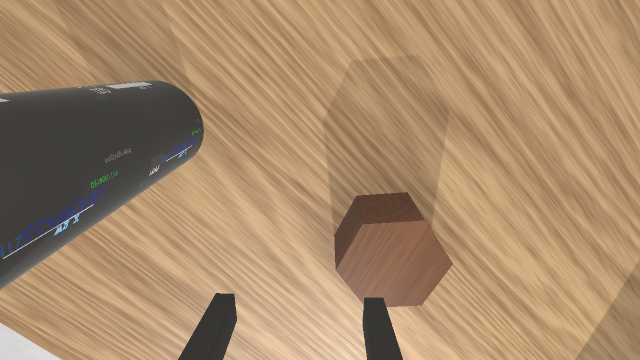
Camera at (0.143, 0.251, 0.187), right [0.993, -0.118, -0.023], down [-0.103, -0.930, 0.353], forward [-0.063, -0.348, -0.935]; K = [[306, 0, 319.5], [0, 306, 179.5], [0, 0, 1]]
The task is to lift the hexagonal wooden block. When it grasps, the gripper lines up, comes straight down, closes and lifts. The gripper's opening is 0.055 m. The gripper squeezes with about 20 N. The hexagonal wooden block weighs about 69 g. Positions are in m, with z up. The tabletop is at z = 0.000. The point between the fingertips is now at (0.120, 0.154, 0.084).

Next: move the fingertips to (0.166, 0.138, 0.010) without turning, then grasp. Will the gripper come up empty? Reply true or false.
true

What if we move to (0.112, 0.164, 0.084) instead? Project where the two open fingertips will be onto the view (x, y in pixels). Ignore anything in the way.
(211, 290) and (341, 294)

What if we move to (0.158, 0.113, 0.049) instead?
(331, 312) and (427, 315)
